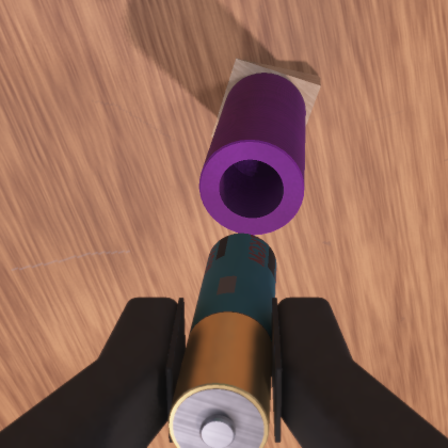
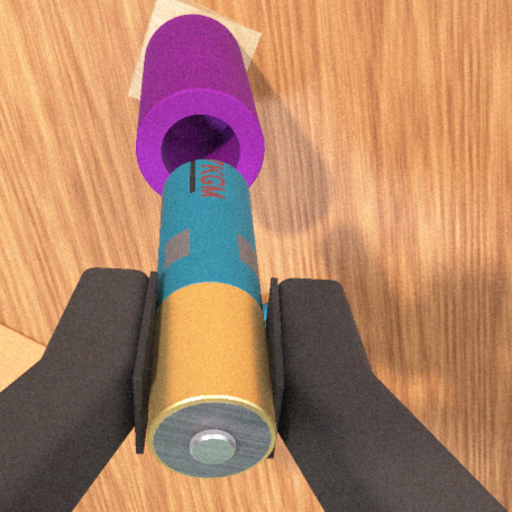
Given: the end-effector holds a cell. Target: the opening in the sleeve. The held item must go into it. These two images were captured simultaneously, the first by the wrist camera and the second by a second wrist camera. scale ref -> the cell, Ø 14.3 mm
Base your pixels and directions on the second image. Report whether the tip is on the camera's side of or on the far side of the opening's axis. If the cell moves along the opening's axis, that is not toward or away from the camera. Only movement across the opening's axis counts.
Camera's side
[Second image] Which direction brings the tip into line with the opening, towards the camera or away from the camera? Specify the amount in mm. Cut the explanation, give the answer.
4.1 mm away
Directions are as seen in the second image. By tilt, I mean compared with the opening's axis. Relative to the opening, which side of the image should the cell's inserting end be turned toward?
Left
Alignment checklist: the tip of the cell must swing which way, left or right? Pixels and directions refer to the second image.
left
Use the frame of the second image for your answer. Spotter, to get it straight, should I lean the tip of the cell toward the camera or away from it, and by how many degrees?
Away from the camera, 5°
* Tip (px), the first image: [242, 264]
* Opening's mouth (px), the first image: [251, 189]
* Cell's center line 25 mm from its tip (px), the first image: [232, 330]
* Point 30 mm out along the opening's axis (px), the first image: [239, 255]
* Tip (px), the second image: [206, 196]
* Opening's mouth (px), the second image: [200, 152]
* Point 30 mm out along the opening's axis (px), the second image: [207, 228]
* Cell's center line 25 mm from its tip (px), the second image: [208, 295]
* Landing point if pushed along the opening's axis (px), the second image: [200, 132]
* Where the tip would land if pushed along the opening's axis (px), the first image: [252, 204]
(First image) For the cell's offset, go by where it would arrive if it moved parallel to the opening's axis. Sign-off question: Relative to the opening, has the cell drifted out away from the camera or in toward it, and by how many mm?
Out away from the camera, 4.0 mm
